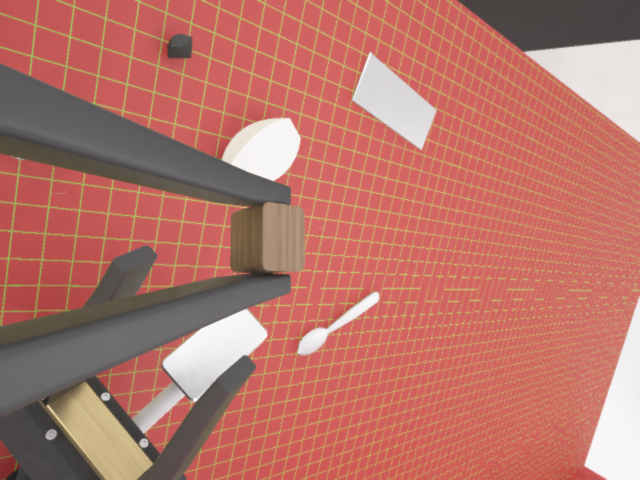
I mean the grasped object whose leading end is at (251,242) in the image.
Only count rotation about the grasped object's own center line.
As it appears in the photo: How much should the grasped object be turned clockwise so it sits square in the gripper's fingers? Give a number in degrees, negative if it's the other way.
-3.9
